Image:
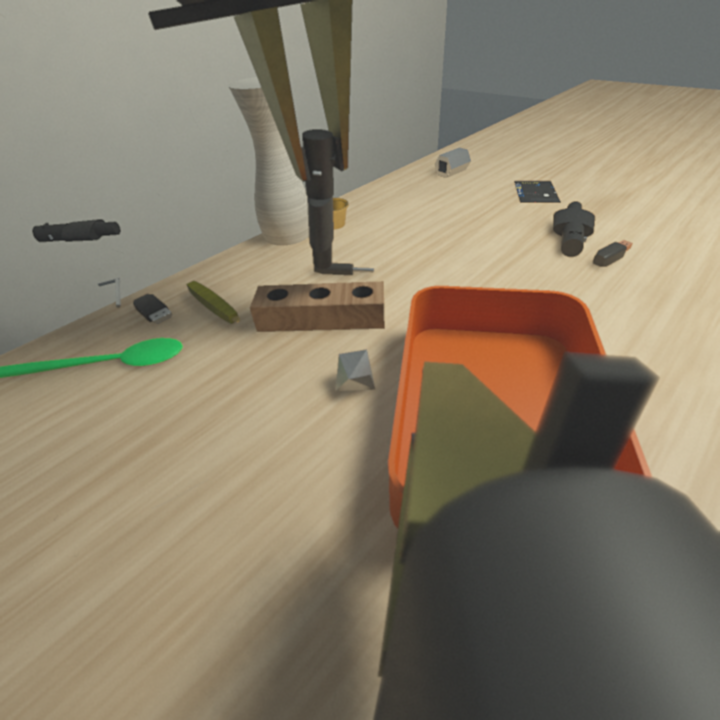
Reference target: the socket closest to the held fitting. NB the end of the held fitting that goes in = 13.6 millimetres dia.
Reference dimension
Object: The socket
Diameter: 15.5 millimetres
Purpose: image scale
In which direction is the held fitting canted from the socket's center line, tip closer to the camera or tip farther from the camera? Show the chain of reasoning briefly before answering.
If it were straight, the held fitting would be seen about 60° from end-on
It's seen about 57° from end-on
Its top leans 60 - 57 = 3° closer to the camera, so its tip points farther from the camera
So: Farther
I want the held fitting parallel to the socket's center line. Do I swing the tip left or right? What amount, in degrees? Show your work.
Tip at (322,263)
50 mm back along its center line: (319,190)
If it were straight, that would be at (312,189)
The difference has a component of 6.9 px right
At about 1.69 px/mm, that's 6.9 / 1.69 = 4.1 mm
Its top leans asin(4.1 / 50) = 5° that way, so its tip points left
So: Right, 5 deg
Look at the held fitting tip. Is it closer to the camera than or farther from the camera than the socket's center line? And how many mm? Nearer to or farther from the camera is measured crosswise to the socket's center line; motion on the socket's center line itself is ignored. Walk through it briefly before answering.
Tip at (322,263), socket at (319,293)
Gap along the axis ≈ 19.6 mm
Pushed straight in, it lands at (326,287)
Its miss has a component of 4.7 px farther from the camera
Scale that way ≈ 0.79 px/mm
Offset = 4.7 / 0.79 = 5.9 mm
So: Farther, 5.9 mm
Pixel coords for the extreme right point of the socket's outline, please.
(330,291)
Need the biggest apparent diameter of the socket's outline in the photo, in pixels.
22 px
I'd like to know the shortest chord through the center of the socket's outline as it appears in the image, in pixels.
12 px
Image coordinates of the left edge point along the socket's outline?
(308,294)
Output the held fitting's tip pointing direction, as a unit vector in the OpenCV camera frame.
[-0.03, 0.69, 0.72]
